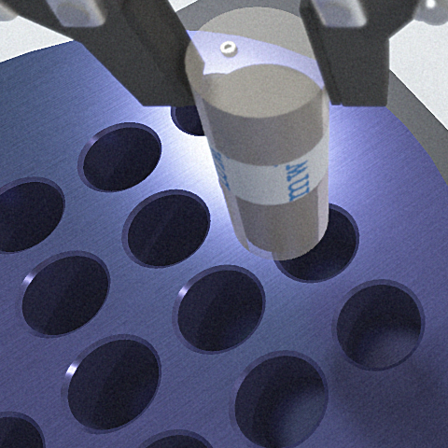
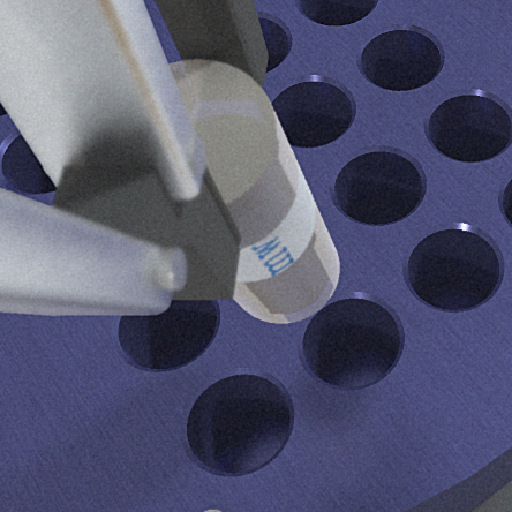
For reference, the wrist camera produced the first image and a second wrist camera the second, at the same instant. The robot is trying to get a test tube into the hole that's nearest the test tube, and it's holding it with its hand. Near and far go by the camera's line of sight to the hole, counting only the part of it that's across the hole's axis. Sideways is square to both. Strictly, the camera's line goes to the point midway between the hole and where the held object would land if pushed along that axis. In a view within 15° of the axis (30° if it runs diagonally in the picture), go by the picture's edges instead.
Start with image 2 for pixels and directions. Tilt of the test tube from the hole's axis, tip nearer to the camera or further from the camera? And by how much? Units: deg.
Further, 10°

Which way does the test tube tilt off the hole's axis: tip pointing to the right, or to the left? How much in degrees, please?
Right, 4°

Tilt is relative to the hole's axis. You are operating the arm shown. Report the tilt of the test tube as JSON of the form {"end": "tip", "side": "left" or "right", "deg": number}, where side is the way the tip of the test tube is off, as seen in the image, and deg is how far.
{"end": "tip", "side": "right", "deg": 4}
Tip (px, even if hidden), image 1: (281, 218)
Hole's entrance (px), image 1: (315, 241)
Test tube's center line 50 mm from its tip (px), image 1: (267, 119)
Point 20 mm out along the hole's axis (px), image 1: (302, 215)
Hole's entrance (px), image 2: (350, 339)
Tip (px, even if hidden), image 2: (285, 271)
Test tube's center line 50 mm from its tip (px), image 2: (227, 187)
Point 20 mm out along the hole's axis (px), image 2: (342, 308)
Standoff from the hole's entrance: 41 mm
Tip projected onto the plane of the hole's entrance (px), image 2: (312, 340)
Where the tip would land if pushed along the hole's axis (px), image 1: (312, 271)
